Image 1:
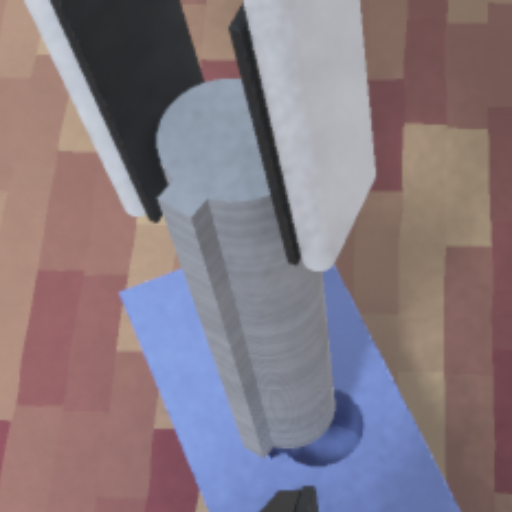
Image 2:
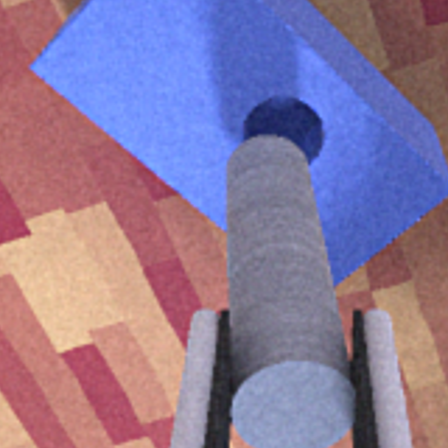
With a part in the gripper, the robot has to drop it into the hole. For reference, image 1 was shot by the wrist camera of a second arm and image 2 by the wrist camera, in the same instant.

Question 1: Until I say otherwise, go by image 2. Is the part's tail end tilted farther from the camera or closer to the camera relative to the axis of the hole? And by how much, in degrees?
farther, 1 degree

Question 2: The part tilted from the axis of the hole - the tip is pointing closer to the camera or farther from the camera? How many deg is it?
closer, 1 degree

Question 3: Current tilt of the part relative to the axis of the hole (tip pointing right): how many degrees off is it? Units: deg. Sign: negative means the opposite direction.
-5

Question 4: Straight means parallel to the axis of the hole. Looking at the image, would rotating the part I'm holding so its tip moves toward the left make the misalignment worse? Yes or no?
Yes

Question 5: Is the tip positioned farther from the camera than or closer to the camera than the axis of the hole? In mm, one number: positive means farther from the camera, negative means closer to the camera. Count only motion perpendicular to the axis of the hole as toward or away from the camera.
3

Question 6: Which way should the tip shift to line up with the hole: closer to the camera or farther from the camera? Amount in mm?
closer, 3 mm

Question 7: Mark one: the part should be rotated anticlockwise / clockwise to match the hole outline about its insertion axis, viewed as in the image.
clockwise

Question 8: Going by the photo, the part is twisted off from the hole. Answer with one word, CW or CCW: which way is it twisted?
CCW
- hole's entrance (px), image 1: (319, 426)
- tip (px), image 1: (288, 406)
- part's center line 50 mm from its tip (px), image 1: (256, 246)
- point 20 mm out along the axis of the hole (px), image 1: (305, 376)
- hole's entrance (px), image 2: (283, 135)
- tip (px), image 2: (267, 173)
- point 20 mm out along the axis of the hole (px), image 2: (282, 177)
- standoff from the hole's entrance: 12 mm
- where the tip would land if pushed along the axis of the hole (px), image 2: (268, 149)
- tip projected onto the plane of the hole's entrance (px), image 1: (298, 434)
